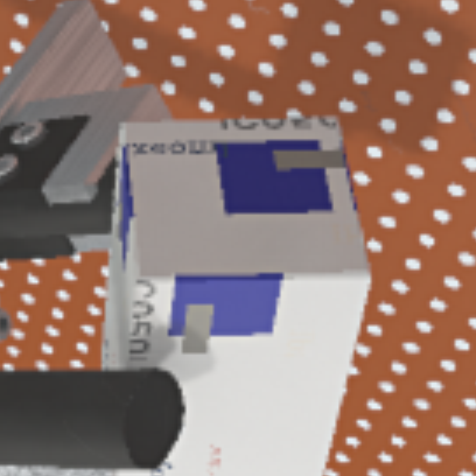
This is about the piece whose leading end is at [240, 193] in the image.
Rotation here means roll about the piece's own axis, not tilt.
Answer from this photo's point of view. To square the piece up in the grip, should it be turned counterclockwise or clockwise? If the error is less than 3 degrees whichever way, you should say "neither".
clockwise

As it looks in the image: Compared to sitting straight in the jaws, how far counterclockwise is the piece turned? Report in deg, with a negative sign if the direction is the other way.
29
